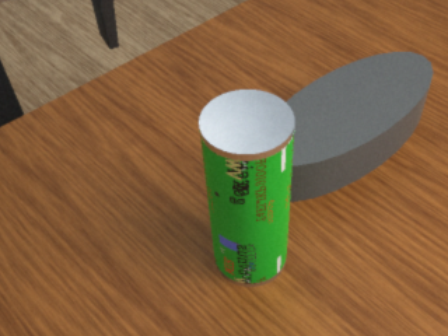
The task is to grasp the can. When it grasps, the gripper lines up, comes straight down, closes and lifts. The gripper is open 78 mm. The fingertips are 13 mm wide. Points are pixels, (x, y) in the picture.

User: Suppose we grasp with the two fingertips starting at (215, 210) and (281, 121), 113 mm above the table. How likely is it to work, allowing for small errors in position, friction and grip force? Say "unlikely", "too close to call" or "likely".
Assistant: likely
